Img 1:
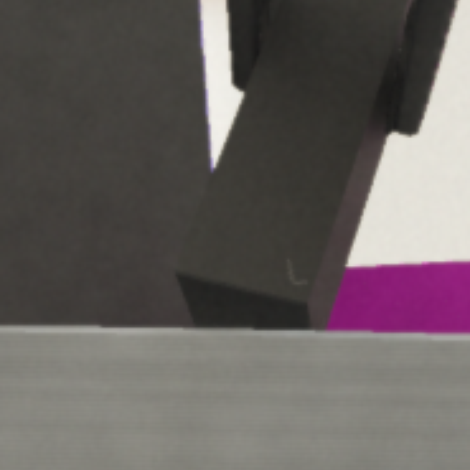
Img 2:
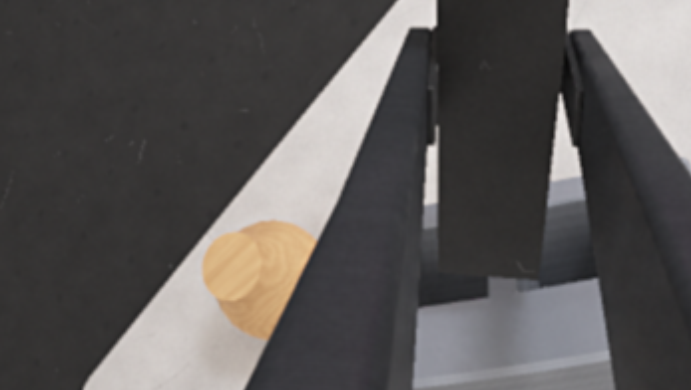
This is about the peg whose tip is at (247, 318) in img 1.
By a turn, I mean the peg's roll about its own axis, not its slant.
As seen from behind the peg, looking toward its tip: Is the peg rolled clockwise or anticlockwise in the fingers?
clockwise

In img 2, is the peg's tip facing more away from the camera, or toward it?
away
